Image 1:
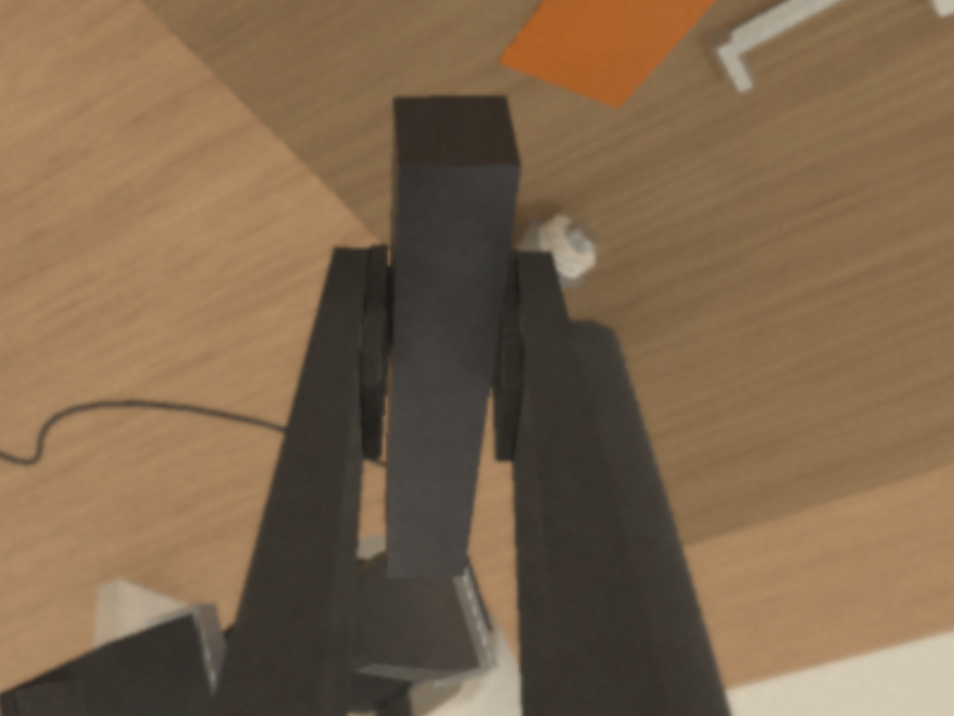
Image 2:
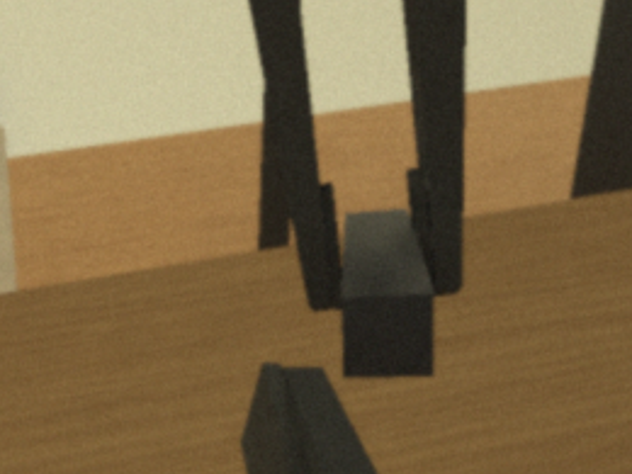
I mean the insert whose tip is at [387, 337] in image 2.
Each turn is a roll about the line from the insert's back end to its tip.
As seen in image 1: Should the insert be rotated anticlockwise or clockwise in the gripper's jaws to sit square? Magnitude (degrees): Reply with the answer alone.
Clockwise, 4.6 degrees

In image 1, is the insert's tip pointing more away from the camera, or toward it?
Away

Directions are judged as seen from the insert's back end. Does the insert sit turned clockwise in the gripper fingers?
No

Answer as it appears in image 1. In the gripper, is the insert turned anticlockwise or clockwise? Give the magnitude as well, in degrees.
Anticlockwise, 4.6 degrees

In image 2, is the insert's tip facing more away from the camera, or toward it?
Toward
